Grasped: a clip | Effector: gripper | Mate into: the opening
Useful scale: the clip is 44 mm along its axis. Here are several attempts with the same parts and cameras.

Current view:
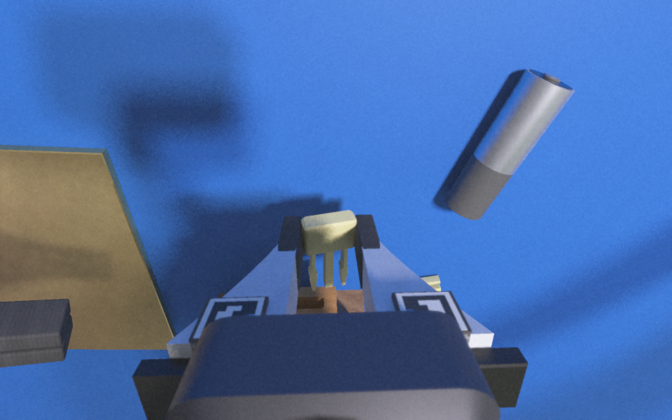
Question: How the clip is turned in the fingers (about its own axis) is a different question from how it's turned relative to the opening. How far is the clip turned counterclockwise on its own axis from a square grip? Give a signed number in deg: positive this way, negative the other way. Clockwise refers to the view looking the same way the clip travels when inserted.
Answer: 13

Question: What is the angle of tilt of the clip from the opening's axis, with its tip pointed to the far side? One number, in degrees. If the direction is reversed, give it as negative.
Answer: 3

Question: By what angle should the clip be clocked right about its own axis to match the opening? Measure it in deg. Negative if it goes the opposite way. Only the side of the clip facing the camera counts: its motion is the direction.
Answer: -13

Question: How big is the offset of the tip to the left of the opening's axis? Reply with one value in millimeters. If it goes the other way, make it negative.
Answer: -12.7

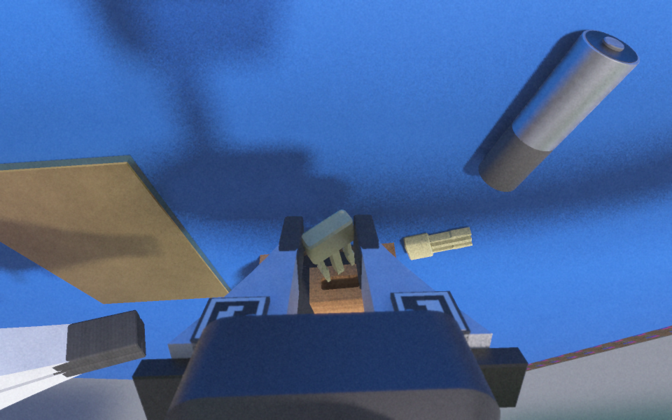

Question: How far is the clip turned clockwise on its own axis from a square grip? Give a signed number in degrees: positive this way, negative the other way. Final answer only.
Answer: -32

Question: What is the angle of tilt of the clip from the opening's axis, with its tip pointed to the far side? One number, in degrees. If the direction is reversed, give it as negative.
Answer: 2

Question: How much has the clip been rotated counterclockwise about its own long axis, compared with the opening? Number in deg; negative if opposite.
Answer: 31
